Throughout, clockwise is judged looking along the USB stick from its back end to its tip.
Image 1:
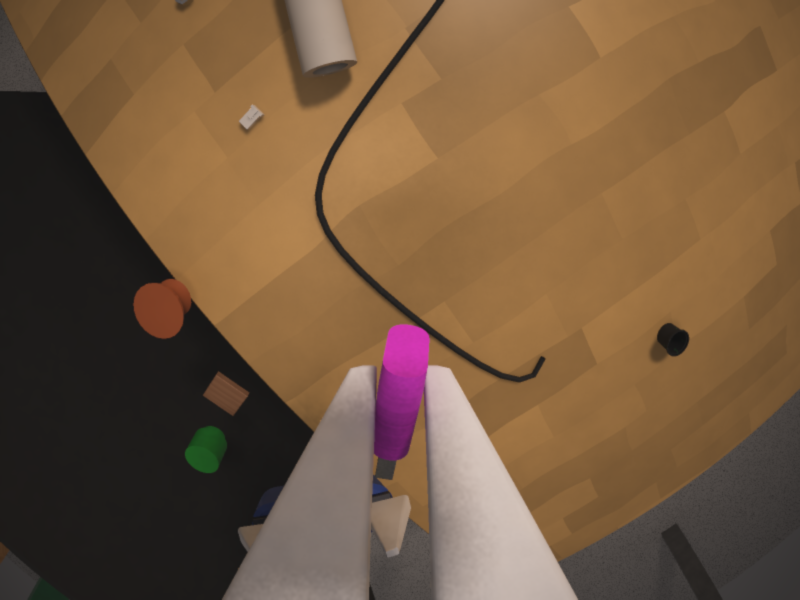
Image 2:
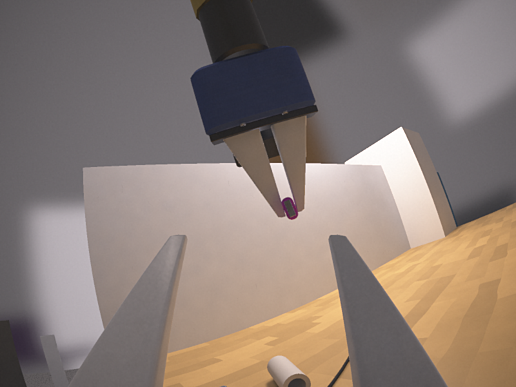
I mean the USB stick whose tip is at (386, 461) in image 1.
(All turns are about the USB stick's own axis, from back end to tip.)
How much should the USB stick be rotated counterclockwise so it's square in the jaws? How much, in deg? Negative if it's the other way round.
5.3

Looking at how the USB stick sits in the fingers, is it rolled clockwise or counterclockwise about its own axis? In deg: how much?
clockwise, 5.3 deg

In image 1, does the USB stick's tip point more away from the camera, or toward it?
away
